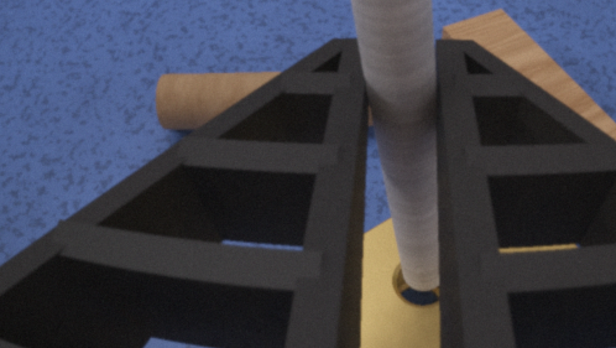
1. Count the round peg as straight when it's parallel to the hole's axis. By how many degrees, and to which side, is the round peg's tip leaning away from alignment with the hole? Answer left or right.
7 degrees, right
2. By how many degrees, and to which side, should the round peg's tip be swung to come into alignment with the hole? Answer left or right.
7 degrees, left
